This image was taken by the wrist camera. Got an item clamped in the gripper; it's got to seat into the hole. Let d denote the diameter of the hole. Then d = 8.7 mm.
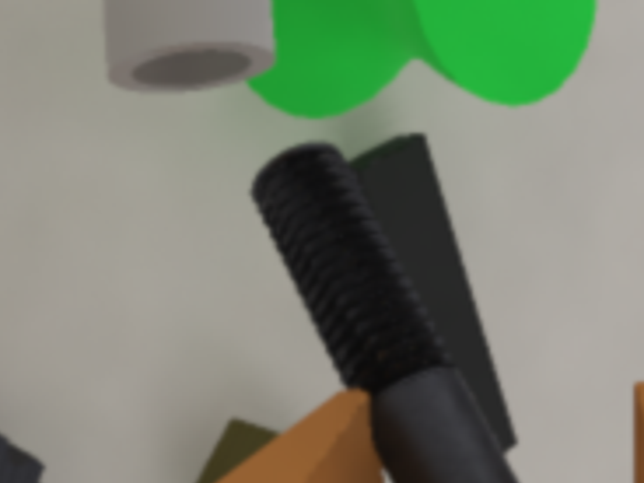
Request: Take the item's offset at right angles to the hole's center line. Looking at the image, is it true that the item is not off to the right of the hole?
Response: No
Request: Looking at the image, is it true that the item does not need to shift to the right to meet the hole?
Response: Yes
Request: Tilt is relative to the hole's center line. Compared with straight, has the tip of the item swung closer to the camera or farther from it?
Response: farther
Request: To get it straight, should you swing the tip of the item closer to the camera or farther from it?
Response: closer
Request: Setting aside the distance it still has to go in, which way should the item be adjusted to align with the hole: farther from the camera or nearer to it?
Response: Nearer
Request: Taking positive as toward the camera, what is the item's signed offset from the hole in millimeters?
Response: -7.9 mm
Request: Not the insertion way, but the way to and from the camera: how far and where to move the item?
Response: 7.9 mm closer to the camera
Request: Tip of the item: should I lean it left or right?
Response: Right.
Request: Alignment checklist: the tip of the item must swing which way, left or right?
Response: right
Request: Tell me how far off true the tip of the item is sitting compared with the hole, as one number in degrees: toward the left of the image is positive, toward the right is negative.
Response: 16°
